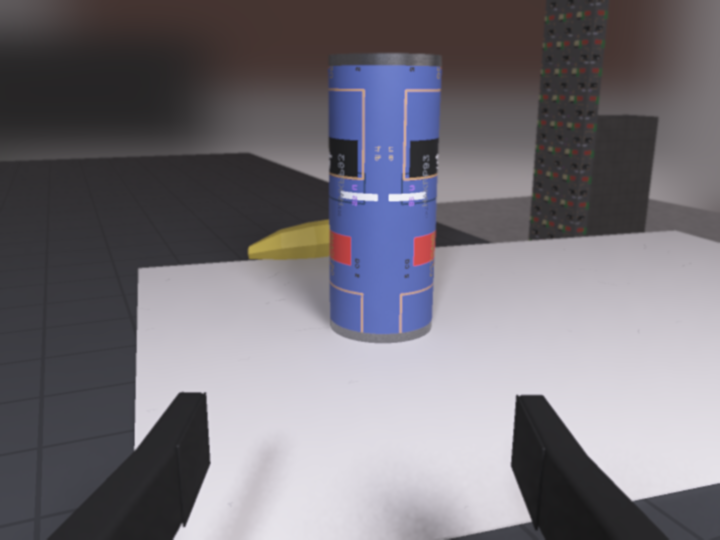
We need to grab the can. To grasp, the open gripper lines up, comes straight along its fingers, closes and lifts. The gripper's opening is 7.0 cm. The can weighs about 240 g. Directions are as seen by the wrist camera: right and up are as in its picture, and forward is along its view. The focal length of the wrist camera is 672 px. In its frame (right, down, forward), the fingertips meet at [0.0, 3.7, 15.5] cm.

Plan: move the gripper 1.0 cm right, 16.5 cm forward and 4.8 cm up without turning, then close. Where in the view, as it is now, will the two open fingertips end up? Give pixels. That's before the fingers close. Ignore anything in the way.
[308, 246] and [455, 247]

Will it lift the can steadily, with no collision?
No.
